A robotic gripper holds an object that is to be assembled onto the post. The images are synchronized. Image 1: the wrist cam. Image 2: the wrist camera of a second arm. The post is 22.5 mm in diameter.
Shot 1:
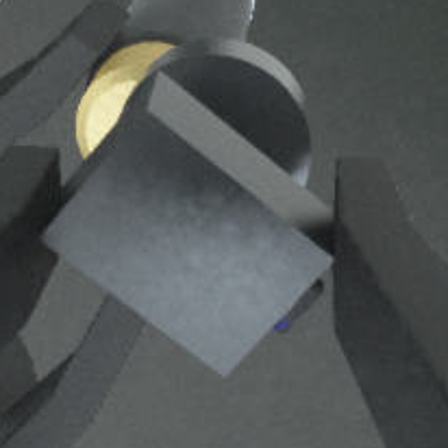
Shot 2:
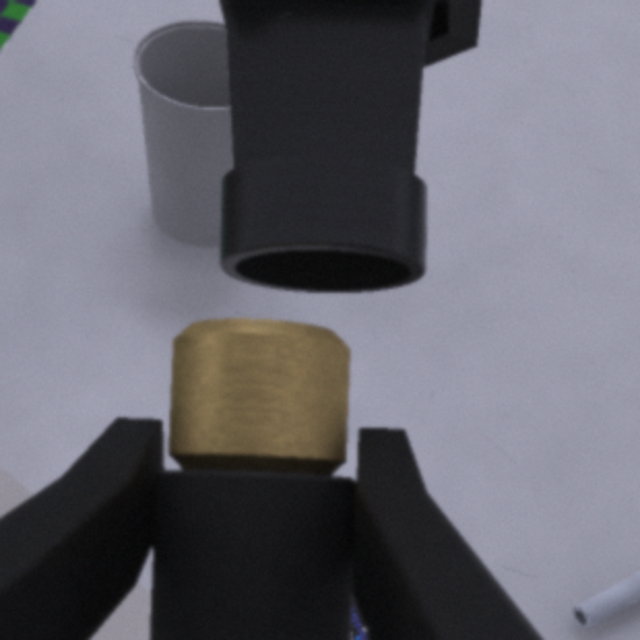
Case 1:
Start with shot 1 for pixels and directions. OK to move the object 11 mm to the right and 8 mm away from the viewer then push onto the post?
Not yet. That move goes the wrong way. Swing the object's back end 2° away from the viewer, pivoting on its leading end. Move the object 11 mm to the left and 8 mm away from the viewer. Then guide it straight on.
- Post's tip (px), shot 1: (143, 135)
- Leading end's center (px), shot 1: (218, 129)
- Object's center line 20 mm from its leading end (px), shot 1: (208, 169)
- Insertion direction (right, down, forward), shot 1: [-0.02, -0.39, 0.92]
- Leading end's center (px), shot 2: (323, 271)
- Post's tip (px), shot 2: (263, 330)
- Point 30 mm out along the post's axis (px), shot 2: (272, 95)
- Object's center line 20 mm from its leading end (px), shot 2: (325, 128)
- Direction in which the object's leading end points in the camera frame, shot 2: [-0.01, 1.00, -0.04]
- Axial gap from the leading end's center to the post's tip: 10 mm
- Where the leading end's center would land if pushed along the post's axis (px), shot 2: (320, 345)
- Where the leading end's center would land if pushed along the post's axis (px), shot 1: (223, 109)

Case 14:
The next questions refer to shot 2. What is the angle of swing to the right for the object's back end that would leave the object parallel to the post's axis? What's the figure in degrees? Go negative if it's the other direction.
1

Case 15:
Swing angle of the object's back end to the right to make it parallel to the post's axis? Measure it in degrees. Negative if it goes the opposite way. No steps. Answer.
1
